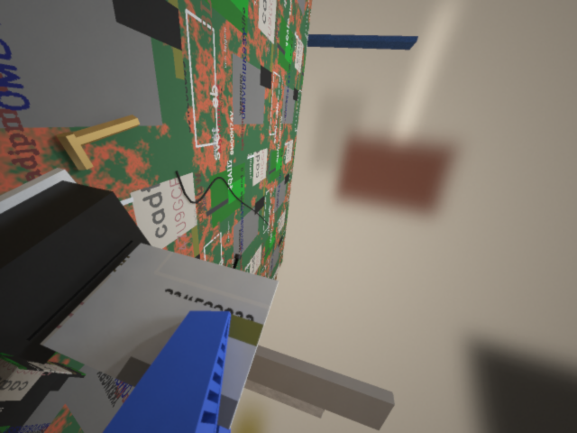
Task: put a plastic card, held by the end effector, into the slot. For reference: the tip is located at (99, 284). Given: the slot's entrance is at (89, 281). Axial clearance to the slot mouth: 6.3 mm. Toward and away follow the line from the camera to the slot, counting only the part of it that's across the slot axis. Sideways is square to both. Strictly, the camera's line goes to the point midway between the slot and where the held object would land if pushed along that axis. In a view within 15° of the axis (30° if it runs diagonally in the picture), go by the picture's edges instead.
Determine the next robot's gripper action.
It's lined up and straight, so guide it straight in.
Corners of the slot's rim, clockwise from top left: (28, 337), (130, 241), (132, 242), (31, 339)
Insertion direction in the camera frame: [-0.96, -0.19, 0.21]
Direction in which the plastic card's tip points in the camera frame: [-0.96, -0.19, 0.21]
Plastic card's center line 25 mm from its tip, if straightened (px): (140, 298)
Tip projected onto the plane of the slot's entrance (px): (90, 281)
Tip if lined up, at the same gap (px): (99, 284)
